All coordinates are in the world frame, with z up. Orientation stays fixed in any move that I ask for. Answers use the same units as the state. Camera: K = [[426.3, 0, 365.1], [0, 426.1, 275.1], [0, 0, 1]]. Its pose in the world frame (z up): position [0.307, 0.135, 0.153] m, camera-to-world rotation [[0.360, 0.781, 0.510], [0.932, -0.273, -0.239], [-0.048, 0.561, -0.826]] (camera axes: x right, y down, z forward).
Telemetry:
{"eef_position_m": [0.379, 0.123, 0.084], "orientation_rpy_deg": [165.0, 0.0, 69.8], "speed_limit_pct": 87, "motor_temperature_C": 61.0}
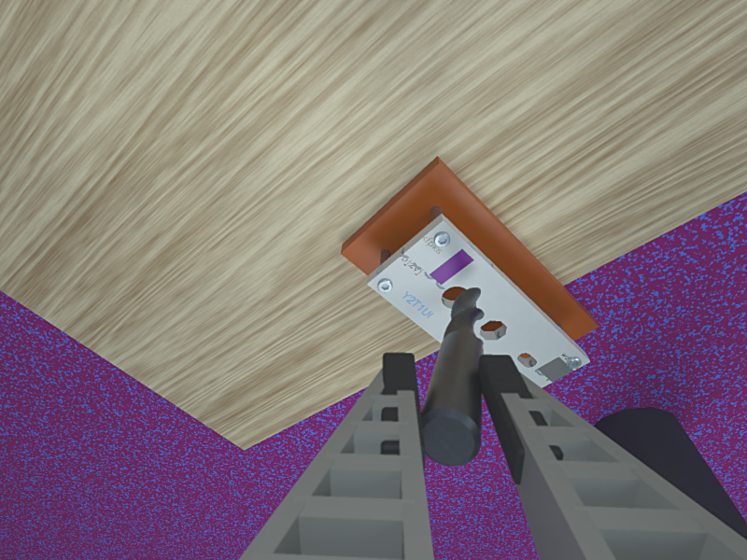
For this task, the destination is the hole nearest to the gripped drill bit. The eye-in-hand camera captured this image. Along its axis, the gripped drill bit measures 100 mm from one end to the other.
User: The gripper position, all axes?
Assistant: [0.379, 0.123, 0.084]
